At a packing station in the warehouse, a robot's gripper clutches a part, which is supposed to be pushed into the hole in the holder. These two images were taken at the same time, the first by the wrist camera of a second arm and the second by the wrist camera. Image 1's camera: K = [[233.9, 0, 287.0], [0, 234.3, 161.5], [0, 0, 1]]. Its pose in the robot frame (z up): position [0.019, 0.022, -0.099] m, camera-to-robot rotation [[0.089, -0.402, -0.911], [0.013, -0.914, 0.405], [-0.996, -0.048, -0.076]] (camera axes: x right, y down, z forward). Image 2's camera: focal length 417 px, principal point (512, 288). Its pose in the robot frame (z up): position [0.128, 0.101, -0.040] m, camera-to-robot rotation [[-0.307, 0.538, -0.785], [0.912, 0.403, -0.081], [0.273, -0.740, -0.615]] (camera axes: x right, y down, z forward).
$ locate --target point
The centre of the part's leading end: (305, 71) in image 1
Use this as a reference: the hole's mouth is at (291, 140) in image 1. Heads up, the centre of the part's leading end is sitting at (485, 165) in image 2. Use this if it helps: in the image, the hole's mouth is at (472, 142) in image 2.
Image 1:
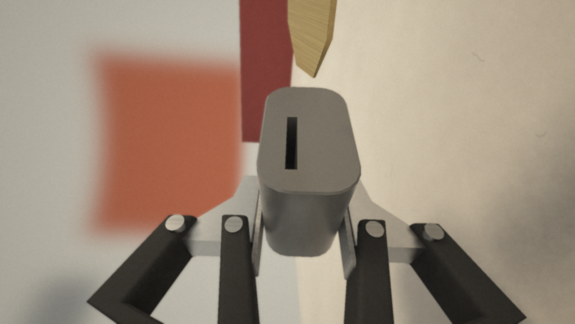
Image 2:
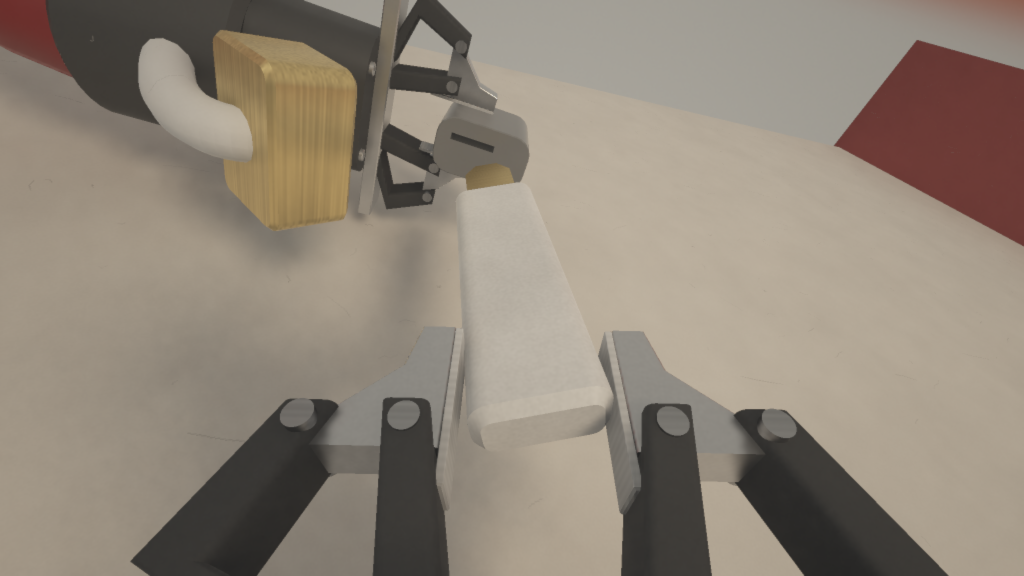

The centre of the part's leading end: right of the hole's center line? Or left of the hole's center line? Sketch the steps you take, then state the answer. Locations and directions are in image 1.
Tip at (305, 71), hole at (291, 140)
Gap along the axis ≈ 13.7 mm
Pushed straight in, it lands at (301, 121)
Its miss has a component of 8.5 px right
Scale that way ≈ 4.01 px/mm
Offset = 8.5 / 4.01 = 2.1 mm
Final answer: Right
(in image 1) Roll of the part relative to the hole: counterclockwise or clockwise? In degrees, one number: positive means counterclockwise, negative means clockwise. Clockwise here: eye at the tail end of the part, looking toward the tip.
25
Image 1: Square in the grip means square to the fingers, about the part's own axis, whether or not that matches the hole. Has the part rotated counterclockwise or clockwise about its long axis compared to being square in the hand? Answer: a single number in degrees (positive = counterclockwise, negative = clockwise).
8
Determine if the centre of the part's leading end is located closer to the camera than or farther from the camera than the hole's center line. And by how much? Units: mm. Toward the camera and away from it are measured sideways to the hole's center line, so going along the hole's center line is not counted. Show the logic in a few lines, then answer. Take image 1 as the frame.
Image 1: tip at (305, 71), hole at (291, 140)
Image 2: tip at (485, 165), hole at (472, 142)
Let g be the gap along the axis, d the offset away from image 1's camera, and s the offset to the right in image 1
s ≈ 2.1 mm
In image 1 it looks 14.9 mm out along the axis: 0.72 g + 0.7 d - 0.02 s = 14.9
In image 2 it looks 7.3 mm across the axis (right is positive): 1.0 d - 0.01 s = 7.3
Solving: g = 13.6 mm, d = 7.3 mm
Final answer: Farther, 7.3 mm
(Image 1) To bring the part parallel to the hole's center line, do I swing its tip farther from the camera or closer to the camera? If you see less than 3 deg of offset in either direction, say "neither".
Farther
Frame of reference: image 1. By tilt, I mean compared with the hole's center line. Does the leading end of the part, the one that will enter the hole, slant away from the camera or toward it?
toward
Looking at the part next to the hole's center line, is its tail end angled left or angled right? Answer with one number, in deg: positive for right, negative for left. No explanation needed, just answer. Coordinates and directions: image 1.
-1
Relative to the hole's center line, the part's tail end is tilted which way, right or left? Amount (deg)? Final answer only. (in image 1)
Left, 1 deg
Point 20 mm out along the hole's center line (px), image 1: (295, 57)
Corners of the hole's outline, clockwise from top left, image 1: (287, 116), (297, 117), (297, 169), (284, 169)
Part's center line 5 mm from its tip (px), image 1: (306, 46)
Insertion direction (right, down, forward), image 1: [-0.02, 0.65, 0.76]
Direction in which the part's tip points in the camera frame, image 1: [0.00, 0.75, 0.66]
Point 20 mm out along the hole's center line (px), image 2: (467, 158)
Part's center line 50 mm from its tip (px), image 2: (499, 228)
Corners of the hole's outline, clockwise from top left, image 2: (451, 132), (494, 146), (492, 152), (450, 138)
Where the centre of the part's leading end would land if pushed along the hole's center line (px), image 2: (487, 154)
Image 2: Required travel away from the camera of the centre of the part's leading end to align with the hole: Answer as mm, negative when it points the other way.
-2.7
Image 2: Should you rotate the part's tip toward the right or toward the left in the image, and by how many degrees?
Toward the right, 8°
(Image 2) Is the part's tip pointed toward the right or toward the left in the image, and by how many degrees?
Toward the left, 8°
